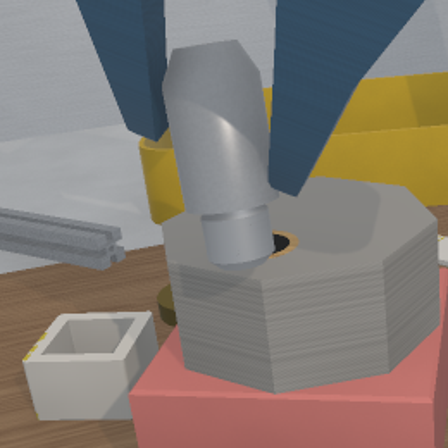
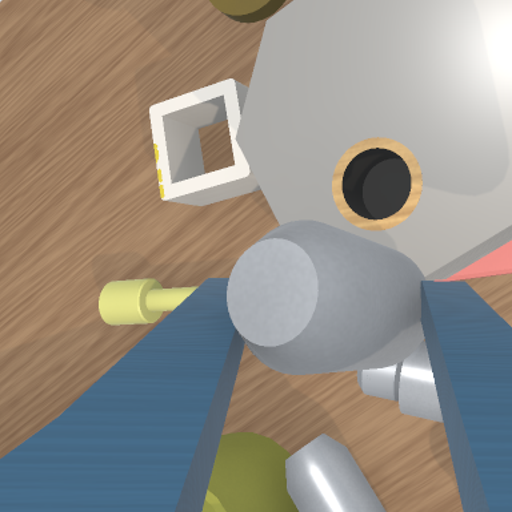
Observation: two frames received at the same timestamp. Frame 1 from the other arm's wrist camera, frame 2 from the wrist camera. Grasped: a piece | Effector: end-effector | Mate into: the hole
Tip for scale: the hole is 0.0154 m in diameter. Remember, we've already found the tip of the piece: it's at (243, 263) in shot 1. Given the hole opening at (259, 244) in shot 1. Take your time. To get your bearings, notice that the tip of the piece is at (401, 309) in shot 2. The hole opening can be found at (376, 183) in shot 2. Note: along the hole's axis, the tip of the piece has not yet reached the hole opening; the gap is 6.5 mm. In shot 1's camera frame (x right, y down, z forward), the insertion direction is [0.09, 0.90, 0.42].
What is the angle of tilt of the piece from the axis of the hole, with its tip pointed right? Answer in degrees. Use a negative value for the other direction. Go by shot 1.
2

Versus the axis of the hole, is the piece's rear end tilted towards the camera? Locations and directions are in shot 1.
No

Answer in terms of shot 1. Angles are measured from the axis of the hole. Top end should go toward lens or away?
toward

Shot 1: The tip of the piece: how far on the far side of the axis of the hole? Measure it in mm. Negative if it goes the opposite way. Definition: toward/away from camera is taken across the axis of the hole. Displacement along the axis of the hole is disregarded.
-26.3

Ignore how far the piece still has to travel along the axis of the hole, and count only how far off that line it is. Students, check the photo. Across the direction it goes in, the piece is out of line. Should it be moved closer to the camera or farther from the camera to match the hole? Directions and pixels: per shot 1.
Farther

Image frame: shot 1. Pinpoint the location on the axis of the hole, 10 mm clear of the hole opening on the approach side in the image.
(255, 207)

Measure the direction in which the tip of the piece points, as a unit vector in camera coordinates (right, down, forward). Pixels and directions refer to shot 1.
[0.14, 0.94, 0.30]

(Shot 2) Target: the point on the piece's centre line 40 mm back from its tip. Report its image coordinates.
(300, 295)

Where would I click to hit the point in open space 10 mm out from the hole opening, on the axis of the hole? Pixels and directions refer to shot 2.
(361, 177)

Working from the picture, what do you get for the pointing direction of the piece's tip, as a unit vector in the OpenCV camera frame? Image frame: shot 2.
[0.42, 0.25, 0.87]

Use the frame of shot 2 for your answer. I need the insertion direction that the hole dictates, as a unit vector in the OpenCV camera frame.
[0.34, 0.15, 0.93]

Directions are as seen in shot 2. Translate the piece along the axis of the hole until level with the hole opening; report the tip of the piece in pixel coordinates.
(410, 307)

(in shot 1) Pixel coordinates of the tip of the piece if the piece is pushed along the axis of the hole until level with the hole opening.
(246, 289)

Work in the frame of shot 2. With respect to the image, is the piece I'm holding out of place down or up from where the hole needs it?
down

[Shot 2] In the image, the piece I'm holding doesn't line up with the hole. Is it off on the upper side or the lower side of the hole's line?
lower
